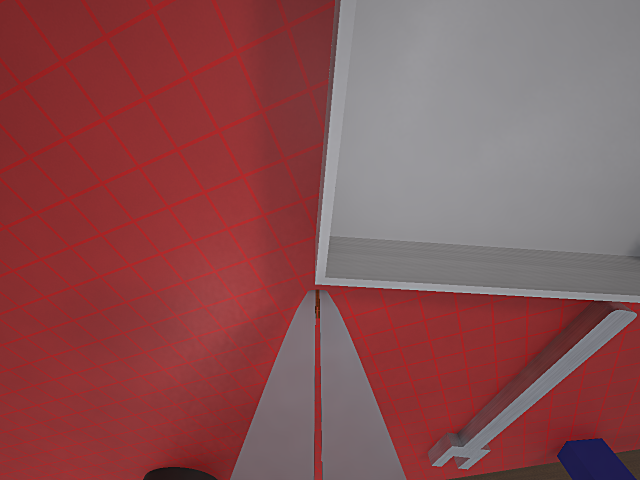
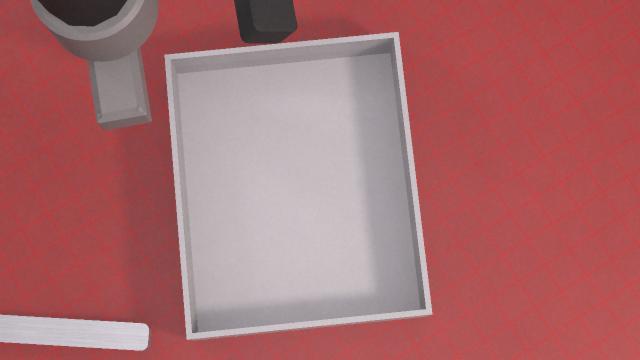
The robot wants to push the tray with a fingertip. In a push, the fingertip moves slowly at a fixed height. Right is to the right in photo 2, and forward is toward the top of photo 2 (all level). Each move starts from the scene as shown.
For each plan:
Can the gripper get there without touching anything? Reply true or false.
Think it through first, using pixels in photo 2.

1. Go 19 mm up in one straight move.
Path of the gripper's tip: (140, 68) to (135, 60)
Height above the table: 22 mm to 41 mm
Nothing is in the way.
Answer: true

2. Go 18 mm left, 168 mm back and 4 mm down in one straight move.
Path of the gripper's tip: (140, 68) to (109, 294)
Height above the table: 22 mm to 18 mm
Nothing is in the way.
Answer: true

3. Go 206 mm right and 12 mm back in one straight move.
Path of the gripper's tip: (140, 68) to (417, 84)
Height above the table: 22 mm to 22 mm
After 18 mm, a finger hits the tray at (166, 75).
Answer: false

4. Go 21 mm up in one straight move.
Path of the gripper's tip: (140, 68) to (135, 60)
Height above the table: 22 mm to 43 mm
Nothing is in the way.
Answer: true
